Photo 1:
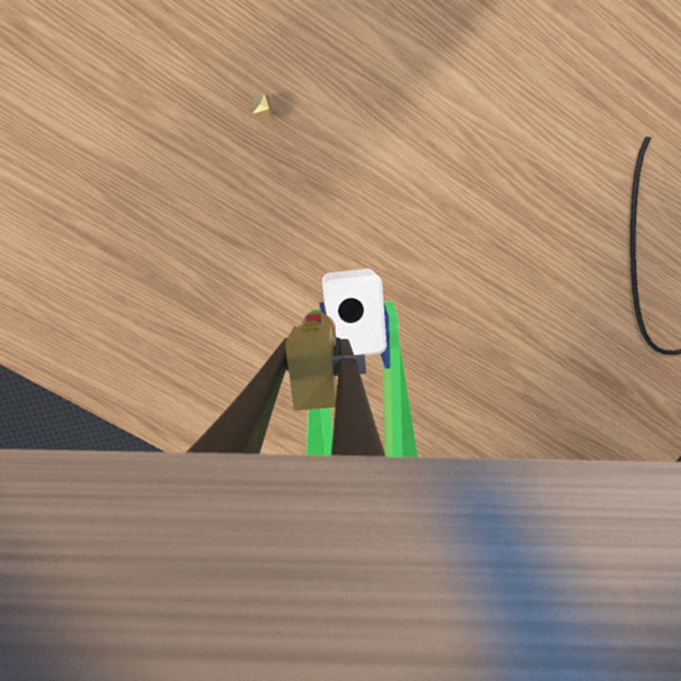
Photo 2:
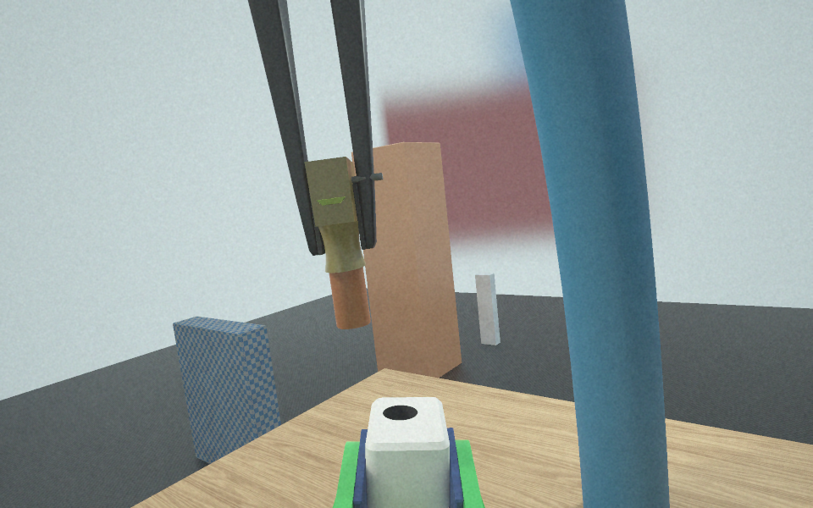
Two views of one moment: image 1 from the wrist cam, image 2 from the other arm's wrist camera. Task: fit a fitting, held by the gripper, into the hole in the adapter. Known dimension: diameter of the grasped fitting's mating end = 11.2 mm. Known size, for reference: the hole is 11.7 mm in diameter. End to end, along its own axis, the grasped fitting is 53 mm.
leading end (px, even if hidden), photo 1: x=321, y=327
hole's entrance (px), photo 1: x=351, y=310
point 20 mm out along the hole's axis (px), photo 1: x=356, y=322
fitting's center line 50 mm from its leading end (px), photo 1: x=311, y=371
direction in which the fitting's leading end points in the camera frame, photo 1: [0.02, -0.28, 0.96]
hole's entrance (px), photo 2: x=400, y=412
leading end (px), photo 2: x=354, y=324
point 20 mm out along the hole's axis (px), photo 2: x=399, y=353
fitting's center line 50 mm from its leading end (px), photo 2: x=331, y=172
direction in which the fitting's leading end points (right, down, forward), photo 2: [0.13, 0.99, 0.09]
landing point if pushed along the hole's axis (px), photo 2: x=356, y=410
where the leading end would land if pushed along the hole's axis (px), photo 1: x=316, y=310
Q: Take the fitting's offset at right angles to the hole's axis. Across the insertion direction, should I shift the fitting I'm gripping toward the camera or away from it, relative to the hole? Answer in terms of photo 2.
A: I should shift it toward the camera.
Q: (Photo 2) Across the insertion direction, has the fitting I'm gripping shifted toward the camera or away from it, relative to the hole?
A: It has shifted away from the camera.
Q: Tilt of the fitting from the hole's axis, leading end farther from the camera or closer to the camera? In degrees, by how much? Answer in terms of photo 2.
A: closer, 1.2°
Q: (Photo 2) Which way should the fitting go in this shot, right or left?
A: It should go right.
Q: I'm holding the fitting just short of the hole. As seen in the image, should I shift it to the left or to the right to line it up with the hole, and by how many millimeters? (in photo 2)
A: To the right, 15 mm
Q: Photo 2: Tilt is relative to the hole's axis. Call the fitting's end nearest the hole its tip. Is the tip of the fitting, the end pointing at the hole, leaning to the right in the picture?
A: Yes
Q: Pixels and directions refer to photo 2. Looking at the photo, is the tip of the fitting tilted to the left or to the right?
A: To the right.
